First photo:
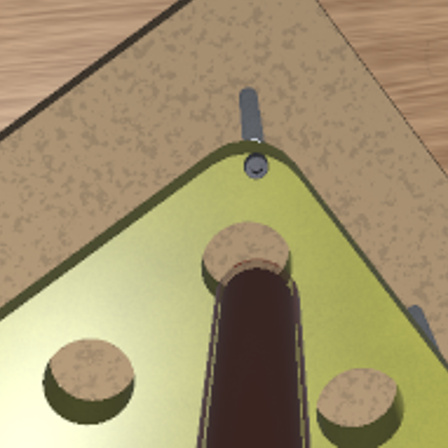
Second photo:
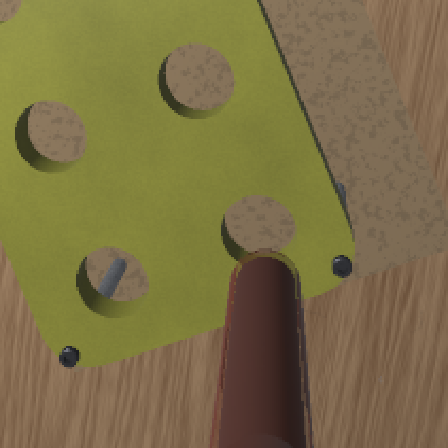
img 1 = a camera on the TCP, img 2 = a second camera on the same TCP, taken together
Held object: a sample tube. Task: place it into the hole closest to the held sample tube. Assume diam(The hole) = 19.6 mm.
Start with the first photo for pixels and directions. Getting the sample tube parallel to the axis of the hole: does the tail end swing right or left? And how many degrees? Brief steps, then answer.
Tip at (257, 298)
30 mm back along its center line: (254, 419)
If it were straight, that would be at (268, 430)
The difference has a component of 13.3 px left
At about 6.77 px/mm, that's 13.3 / 6.77 = 2.0 mm
Its tail end leans asin(2.0 / 30) = 4° that way, so its tip points right
So: 4° right
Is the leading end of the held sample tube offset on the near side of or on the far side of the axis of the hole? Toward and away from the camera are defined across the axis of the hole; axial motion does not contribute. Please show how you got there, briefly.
The first photo: tip at (257, 298), hole at (246, 265)
The second photo: tip at (265, 282), hole at (258, 232)
Let g be the gap along the axis, d the offset away from the first photo's camera, and s the offset to the right in the first photo
s ≈ 1.6 mm
In the first photo it looks 5.6 mm out along the axis: 0.54 g + 0.84 d - 0.01 s = 5.6
In the second photo it looks 3.6 mm across the axis (right is positive): -1.0 d = 3.6
Solving: g = 16.0 mm, d = -3.6 mm
So: Near side
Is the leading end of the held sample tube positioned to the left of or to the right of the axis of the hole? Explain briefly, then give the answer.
Tip at (257, 298), hole at (246, 265)
Gap along the axis ≈ 16.0 mm
Pushed straight in, it lands at (253, 249)
Its miss has a component of 7.6 px right
Scale that way ≈ 4.7 px/mm
Offset = 7.6 / 4.7 = 1.6 mm
So: Right
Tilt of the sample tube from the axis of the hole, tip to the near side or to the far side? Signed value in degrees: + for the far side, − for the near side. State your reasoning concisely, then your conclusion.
Tip at (257, 298)
30 mm back along its center line: (254, 419)
If it were straight, that would be at (268, 430)
The difference has a component of 12.7 px to the near side
At about 6.34 px/mm, that's 12.7 / 6.34 = 2.0 mm
Its tail end leans asin(2.0 / 30) = 4° that way, so its tip points to the far side
So: 4
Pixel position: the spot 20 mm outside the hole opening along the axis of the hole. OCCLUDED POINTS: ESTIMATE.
(251, 331)
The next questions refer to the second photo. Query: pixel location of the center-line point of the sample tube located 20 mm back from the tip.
(264, 343)
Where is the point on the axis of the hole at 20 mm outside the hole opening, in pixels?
(249, 283)
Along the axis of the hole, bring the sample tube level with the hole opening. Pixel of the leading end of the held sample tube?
(271, 241)
